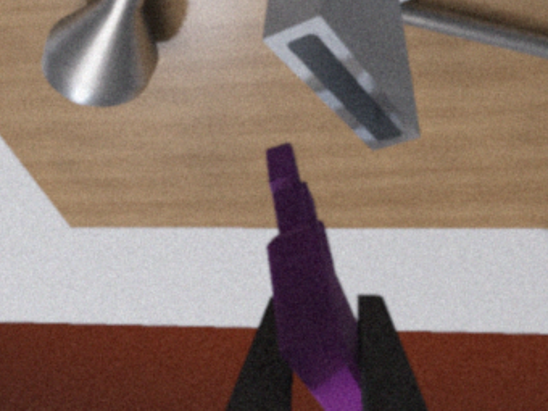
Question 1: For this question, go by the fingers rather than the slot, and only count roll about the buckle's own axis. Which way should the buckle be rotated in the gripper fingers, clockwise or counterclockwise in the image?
Clockwise
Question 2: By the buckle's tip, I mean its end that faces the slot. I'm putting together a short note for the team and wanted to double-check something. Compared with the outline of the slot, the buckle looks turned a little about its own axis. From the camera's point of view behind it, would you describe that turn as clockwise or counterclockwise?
Clockwise
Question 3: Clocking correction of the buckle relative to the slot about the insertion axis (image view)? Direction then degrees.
CCW 19 deg
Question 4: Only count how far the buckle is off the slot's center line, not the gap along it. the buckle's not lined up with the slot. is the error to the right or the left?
to the left
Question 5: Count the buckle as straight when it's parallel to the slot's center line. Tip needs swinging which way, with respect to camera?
Toward the camera.
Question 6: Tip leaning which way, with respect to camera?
Away from the camera.
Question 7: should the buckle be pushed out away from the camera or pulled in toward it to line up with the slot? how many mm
pulled in toward the camera, 16 mm
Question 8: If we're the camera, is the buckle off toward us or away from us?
away from us
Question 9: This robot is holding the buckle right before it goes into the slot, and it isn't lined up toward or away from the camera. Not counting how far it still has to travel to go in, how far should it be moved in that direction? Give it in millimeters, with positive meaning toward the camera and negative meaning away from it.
+16 mm
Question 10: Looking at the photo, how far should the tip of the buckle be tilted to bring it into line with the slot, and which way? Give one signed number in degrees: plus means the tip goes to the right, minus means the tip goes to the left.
13°
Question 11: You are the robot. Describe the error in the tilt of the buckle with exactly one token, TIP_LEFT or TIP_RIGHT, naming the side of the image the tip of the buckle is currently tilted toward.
TIP_LEFT
